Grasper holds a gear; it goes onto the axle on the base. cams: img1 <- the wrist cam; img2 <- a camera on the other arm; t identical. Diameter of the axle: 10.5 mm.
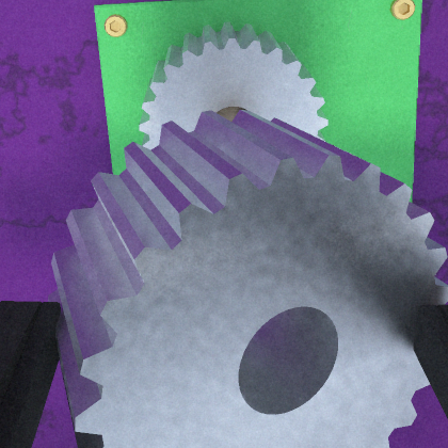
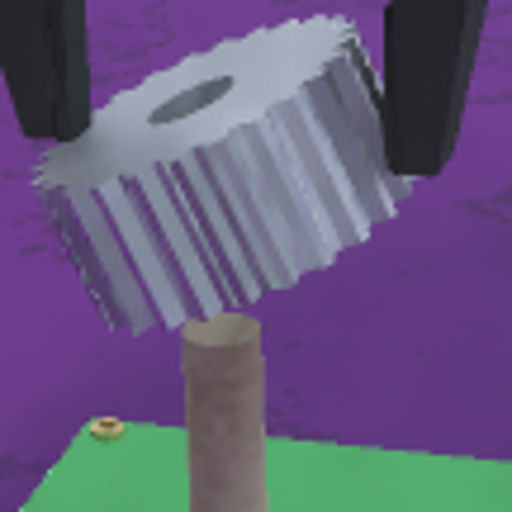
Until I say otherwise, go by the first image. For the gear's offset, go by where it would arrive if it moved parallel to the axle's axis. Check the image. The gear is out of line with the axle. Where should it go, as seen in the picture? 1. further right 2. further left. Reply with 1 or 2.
1

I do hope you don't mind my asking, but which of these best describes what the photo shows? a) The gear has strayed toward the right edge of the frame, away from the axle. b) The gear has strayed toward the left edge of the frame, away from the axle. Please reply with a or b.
b

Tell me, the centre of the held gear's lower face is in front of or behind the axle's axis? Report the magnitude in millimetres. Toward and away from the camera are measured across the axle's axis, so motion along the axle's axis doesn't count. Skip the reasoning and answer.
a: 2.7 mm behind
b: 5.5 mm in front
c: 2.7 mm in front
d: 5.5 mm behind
c

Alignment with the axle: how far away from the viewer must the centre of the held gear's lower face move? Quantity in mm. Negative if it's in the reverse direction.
2.7

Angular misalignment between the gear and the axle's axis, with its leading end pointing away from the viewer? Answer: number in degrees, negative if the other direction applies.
3

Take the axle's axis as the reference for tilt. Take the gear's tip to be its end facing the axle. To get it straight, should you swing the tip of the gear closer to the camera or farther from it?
closer

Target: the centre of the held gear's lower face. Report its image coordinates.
[213, 266]

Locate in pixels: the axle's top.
[248, 221]

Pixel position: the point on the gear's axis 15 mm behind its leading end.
[266, 331]

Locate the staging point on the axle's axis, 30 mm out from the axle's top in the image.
[272, 366]

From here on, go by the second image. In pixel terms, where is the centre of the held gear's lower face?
[258, 236]

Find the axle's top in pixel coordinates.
[221, 328]

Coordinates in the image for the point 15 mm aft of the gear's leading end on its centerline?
[208, 135]

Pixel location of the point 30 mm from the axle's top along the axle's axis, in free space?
[212, 114]

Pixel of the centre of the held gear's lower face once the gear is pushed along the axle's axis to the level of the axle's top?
[261, 340]

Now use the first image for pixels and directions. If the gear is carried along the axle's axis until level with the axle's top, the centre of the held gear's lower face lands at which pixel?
[210, 210]
